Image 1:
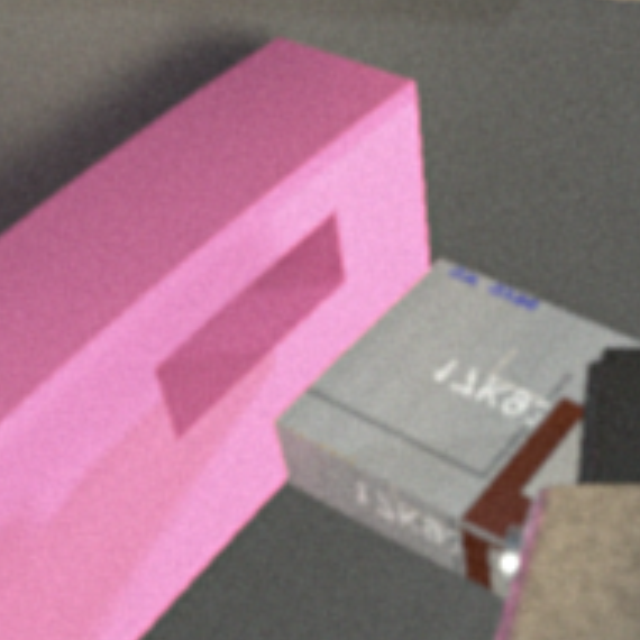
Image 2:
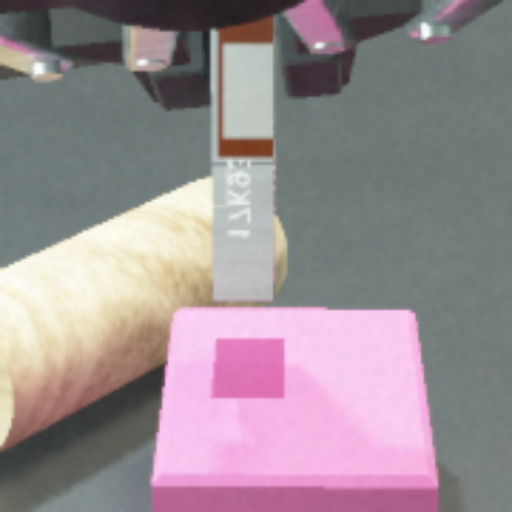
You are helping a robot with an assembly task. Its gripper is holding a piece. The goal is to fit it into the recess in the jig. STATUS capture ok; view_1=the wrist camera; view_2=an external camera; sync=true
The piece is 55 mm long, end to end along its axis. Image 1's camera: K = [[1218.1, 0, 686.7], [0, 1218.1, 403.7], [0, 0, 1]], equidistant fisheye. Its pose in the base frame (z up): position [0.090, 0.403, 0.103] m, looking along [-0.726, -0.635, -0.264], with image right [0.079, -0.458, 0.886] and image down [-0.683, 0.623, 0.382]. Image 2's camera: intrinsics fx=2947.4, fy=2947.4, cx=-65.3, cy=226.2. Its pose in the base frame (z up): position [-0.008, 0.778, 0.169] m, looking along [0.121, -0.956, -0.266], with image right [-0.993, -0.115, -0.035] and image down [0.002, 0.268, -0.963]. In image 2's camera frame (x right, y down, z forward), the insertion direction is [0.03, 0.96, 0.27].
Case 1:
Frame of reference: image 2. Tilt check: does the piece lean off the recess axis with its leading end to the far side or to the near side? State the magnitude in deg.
0°
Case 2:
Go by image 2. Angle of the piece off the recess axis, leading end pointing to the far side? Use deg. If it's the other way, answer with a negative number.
0
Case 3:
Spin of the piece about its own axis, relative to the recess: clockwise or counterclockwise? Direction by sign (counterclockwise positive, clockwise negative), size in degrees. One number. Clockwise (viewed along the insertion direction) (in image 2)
0
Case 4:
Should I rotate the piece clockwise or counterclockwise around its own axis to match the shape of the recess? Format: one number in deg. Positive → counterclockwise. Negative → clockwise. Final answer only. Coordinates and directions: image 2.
0
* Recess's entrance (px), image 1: (257, 321)
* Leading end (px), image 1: (362, 364)
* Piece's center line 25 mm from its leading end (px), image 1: (565, 460)
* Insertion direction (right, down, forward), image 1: [-0.89, -0.38, 0.26]
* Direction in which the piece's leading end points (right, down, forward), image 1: [-0.88, -0.39, 0.26]
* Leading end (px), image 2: (244, 275)
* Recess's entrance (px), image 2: (248, 367)
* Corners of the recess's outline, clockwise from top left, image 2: (215, 338), (284, 338), (284, 398), (211, 398)
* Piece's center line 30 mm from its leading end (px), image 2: (243, 87)
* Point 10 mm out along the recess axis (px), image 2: (248, 306)
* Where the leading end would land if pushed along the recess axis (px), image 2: (245, 366)
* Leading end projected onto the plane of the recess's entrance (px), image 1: (259, 314)
